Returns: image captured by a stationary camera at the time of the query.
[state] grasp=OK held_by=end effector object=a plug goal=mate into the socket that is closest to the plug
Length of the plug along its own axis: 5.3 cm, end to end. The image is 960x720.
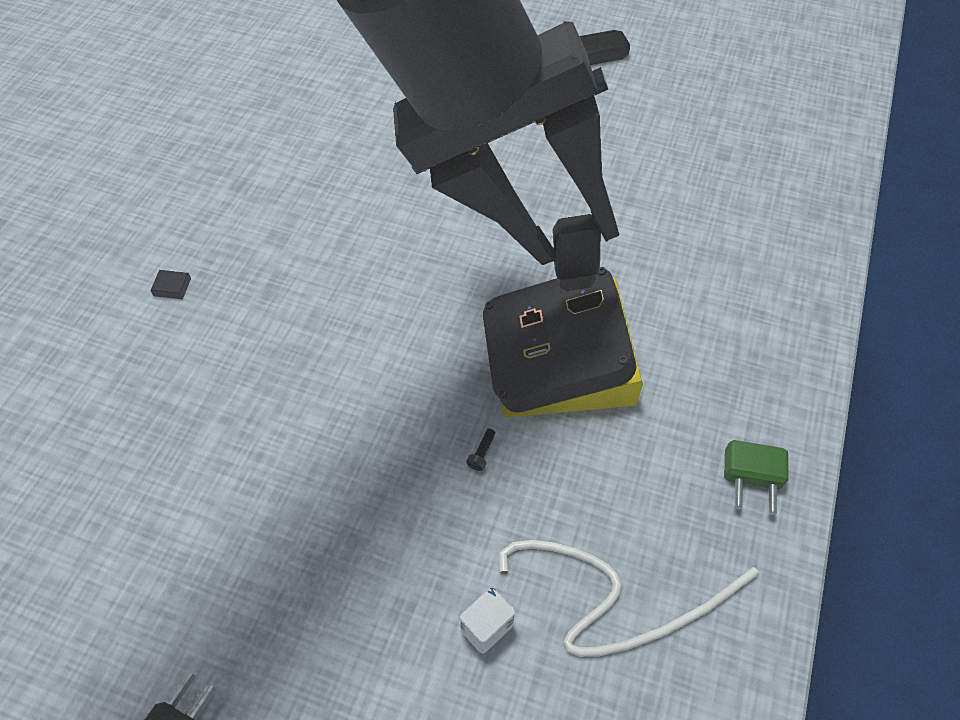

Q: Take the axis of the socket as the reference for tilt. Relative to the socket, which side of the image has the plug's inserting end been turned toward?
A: Left

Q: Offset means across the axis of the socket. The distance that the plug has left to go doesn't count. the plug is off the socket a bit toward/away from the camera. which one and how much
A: away, 4.6 mm
